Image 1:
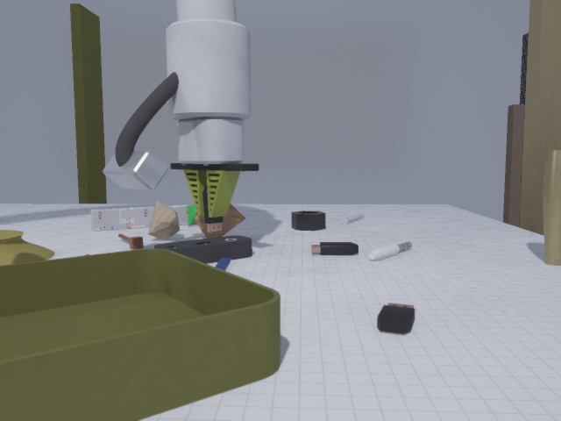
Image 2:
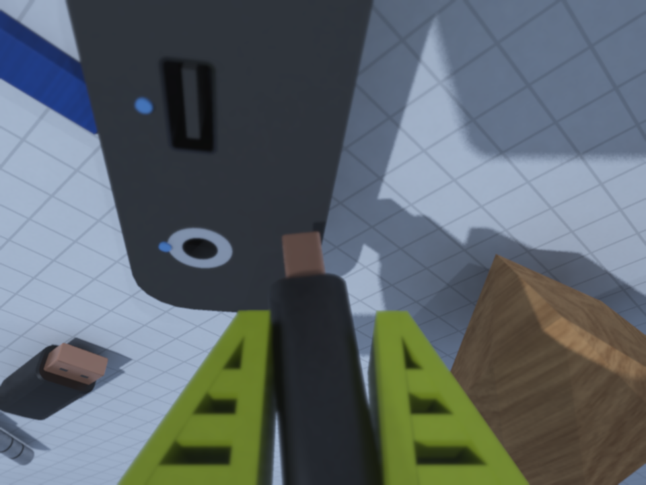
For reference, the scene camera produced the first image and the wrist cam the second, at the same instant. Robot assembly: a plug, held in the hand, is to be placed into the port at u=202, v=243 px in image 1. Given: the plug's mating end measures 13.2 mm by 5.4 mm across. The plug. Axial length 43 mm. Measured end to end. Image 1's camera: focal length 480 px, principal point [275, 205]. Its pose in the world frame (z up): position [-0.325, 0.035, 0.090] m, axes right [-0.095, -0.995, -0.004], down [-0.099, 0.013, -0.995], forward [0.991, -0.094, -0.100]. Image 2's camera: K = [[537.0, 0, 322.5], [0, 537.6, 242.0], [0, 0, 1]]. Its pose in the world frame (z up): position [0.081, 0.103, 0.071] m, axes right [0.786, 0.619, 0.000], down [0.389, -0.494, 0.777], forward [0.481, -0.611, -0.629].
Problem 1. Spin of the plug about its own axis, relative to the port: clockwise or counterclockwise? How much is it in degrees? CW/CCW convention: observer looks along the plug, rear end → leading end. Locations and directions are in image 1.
counterclockwise, 7.6°
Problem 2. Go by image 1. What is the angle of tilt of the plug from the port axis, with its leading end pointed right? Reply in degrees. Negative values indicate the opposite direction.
3.3
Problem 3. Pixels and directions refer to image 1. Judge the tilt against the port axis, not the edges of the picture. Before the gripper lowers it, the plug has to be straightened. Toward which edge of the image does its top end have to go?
Right
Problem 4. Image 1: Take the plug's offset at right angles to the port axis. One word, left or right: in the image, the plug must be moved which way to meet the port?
left
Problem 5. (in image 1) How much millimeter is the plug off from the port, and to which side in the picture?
10.9 mm to the right
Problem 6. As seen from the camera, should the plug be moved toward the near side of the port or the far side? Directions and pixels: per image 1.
near
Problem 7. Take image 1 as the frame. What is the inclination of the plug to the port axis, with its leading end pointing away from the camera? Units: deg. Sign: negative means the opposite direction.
-6.6
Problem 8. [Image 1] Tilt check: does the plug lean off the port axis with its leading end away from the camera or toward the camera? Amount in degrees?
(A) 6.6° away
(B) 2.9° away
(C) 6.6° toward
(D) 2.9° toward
C
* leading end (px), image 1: [214, 231]
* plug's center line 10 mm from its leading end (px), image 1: [214, 220]
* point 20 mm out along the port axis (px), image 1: [202, 220]
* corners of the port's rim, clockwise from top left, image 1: [194, 243], [208, 241], [211, 242], [197, 244]
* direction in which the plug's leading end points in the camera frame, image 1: [0.08, 1.00, -0.01]
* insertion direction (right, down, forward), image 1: [0.00, 0.99, 0.10]
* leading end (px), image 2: [301, 259]
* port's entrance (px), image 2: [190, 109]
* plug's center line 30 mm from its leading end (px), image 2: [327, 462]
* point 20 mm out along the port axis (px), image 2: [159, 231]
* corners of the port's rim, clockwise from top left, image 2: [161, 59], [211, 65], [214, 152], [171, 148]
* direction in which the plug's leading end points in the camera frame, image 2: [-0.13, -0.78, 0.61]
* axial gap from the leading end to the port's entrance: 6.1 mm
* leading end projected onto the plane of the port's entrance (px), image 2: [302, 228]
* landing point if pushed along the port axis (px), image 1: [215, 238]
